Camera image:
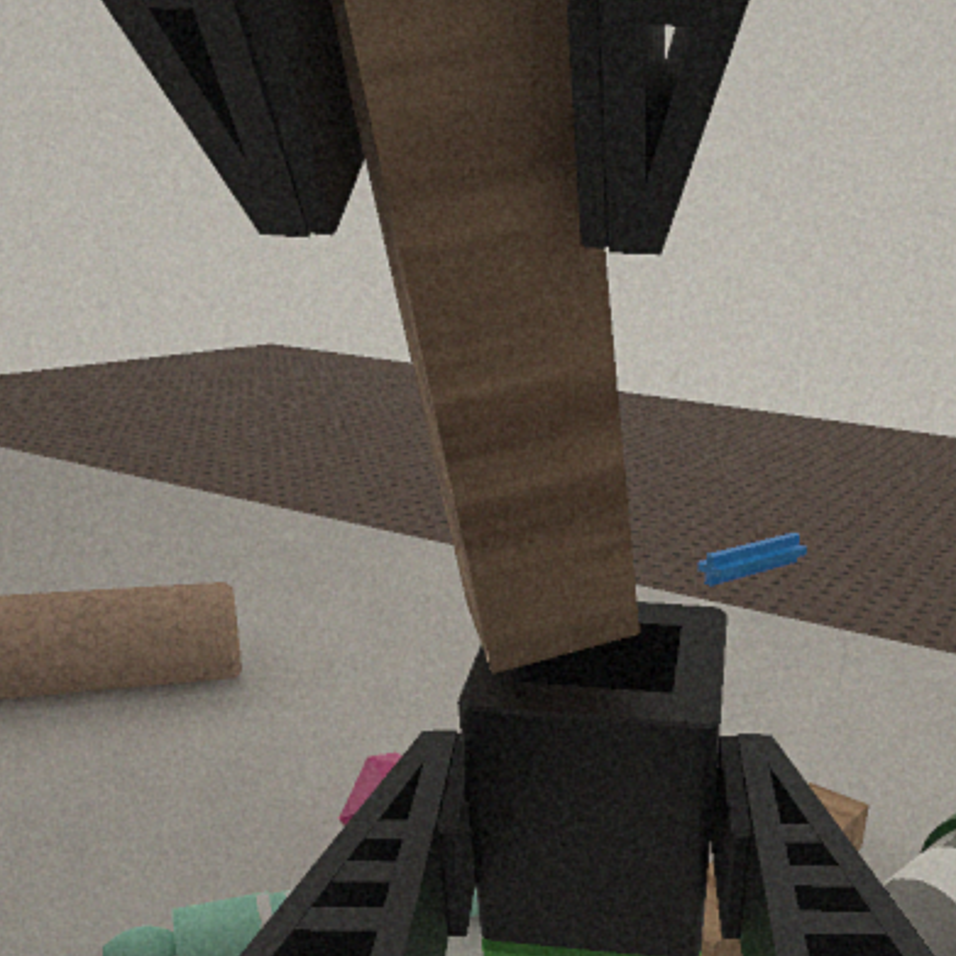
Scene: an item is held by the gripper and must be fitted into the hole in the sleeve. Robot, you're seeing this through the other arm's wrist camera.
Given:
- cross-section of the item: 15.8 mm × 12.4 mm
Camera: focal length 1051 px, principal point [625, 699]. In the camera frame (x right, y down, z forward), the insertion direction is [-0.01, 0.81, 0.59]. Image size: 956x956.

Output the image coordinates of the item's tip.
[551, 619]

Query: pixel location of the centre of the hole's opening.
[600, 652]

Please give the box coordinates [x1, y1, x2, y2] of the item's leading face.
[466, 569, 639, 674]

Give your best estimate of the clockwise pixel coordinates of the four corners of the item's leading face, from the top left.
[466, 605], [603, 569], [639, 634], [492, 674]

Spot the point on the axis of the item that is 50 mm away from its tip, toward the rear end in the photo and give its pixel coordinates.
[466, 95]

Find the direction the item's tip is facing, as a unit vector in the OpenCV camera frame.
[0.08, 0.73, 0.68]

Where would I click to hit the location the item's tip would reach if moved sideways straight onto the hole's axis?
[600, 628]

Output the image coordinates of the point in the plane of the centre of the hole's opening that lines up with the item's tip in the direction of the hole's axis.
[551, 643]

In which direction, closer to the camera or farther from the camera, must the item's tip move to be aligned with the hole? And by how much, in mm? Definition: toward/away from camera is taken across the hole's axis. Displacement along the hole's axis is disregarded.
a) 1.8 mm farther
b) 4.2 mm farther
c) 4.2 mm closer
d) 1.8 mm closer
d

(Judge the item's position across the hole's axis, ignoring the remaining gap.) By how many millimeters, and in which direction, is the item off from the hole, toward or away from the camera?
1.8 mm away from the camera

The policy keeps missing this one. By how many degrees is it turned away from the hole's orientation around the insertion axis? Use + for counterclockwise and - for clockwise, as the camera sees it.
25°

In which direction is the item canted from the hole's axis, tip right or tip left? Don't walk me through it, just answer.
right

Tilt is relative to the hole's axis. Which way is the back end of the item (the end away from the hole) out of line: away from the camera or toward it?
Toward it

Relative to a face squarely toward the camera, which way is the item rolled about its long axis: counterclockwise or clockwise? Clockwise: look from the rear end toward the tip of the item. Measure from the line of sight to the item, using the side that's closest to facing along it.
counterclockwise

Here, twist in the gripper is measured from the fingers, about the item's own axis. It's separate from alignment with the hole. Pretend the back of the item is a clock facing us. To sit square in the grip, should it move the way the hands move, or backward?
It should move the way the hands move, 24°.

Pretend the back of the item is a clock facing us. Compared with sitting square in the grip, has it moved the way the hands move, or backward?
It has moved backward, 24°.

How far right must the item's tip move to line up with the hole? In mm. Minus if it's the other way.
5.3

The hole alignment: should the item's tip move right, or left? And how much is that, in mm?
right, 5.3 mm
